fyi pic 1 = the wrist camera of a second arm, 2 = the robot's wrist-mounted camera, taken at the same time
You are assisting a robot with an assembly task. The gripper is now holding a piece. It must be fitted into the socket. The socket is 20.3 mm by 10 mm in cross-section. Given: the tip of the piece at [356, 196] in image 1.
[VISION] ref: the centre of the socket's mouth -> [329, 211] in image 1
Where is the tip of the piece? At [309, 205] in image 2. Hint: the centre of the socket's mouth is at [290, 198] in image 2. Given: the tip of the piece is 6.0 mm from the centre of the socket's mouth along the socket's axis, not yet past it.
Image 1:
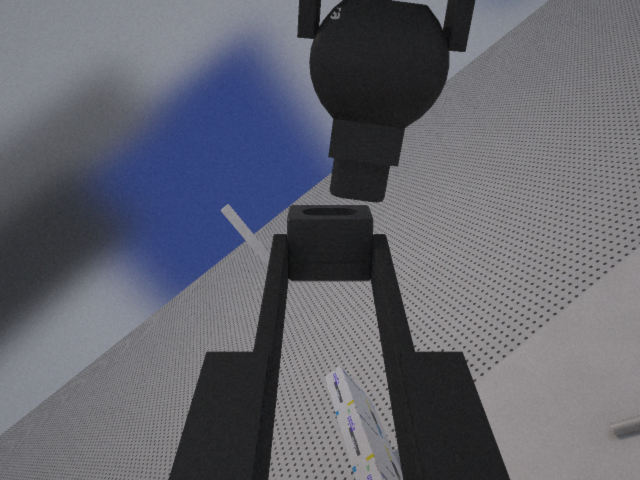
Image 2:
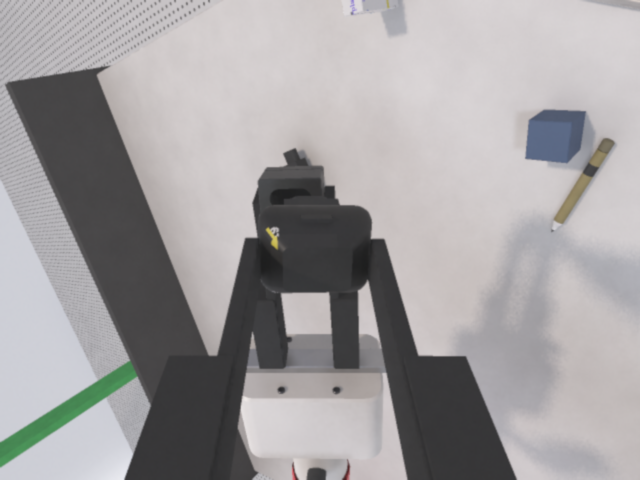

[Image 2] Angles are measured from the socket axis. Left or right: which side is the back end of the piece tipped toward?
Right
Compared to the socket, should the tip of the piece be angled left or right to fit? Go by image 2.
Right.
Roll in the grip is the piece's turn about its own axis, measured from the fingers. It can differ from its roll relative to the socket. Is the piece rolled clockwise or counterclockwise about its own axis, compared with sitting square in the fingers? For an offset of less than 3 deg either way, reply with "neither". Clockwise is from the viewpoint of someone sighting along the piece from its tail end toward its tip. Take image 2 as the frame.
neither
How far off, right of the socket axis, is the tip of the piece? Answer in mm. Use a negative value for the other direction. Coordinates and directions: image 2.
10
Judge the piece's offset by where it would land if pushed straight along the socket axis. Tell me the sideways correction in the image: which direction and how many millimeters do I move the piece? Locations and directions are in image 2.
Left, 10 mm
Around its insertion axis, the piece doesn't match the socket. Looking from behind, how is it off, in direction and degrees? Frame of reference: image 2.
Clockwise by 4°
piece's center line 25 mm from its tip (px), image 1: [367, 126]
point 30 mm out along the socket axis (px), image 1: [330, 128]
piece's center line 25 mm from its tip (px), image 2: [312, 226]
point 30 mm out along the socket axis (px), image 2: [282, 220]
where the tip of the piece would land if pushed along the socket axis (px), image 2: [310, 201]
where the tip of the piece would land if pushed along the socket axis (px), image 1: [356, 212]
